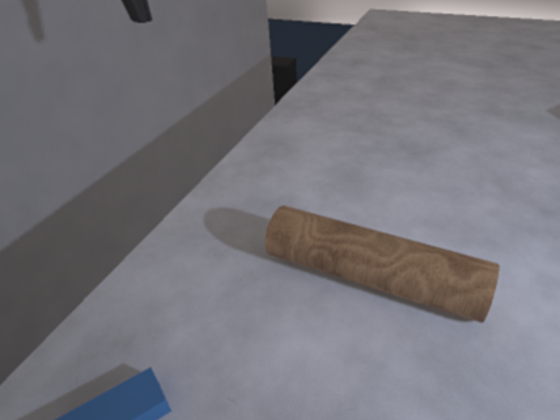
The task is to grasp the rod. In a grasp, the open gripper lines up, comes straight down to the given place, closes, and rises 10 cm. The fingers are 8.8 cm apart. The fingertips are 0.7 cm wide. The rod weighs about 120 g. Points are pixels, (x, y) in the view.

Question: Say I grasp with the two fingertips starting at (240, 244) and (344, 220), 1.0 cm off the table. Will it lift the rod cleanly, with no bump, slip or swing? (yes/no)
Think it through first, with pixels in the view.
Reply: Way in: clear.
The fingers overlap it by 3.0 cm from their tips.
They meet a corner or a slope.
That's too steep for friction to hold.
Answer: no
